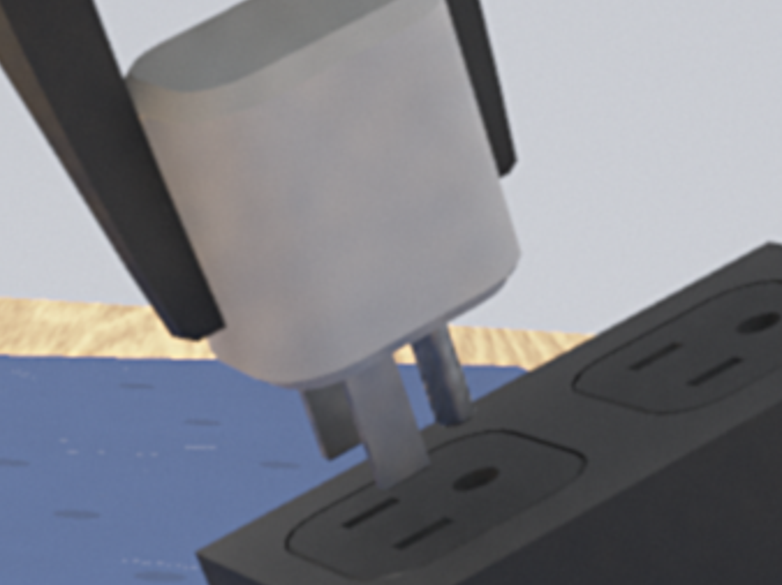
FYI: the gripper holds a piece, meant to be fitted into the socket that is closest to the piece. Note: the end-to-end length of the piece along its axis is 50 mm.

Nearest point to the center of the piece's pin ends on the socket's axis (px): [413, 448]
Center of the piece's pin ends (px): [414, 442]
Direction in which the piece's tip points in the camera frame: [0.28, 0.79, 0.54]
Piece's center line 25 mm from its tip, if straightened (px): [338, 238]

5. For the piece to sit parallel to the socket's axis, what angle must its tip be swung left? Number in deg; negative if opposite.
-1
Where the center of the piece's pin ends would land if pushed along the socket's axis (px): [433, 496]
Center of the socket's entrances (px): [433, 502]

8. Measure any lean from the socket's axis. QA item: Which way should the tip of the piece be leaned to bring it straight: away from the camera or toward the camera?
The tip should be leaned 6° toward the camera.

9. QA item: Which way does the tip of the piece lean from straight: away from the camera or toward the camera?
The tip leans 6° away from the camera.

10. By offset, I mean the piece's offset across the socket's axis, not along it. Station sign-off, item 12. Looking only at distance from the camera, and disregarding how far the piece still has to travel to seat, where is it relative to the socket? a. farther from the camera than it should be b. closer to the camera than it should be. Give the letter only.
a
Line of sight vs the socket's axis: 69°
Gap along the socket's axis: 6.9 mm
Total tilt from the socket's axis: 6°
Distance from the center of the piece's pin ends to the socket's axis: 1.8 mm
